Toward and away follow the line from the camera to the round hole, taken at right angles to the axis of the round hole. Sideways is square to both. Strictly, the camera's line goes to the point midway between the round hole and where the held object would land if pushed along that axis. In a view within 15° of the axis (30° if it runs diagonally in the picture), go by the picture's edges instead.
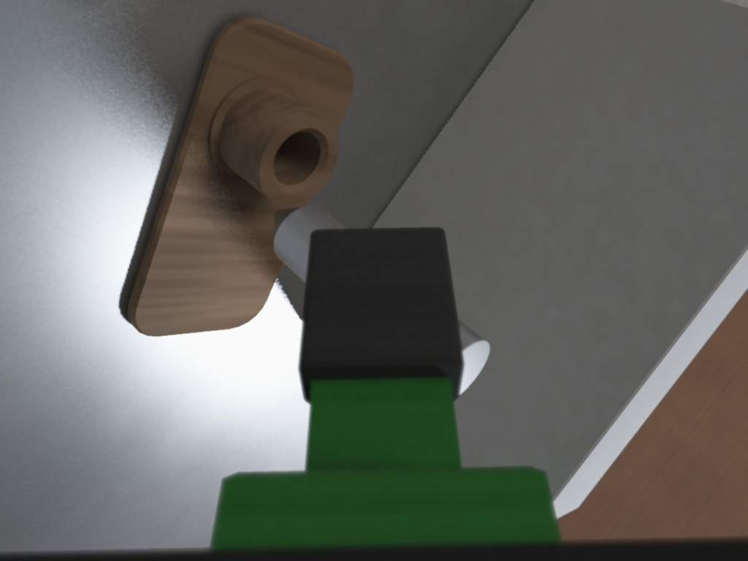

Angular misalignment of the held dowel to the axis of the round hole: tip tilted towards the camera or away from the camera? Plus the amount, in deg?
1.1° away
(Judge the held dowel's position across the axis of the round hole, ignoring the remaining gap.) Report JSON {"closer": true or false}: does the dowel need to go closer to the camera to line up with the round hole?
{"closer": false}
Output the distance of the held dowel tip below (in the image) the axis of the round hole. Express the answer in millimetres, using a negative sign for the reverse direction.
10.9
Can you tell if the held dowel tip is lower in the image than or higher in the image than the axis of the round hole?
Lower
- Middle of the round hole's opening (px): [301, 161]
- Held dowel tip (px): [279, 215]
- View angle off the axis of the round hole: 46.0°
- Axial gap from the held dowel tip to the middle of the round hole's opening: 10.8 mm
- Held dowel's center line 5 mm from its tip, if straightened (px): [295, 228]
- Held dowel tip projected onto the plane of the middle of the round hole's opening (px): [247, 189]
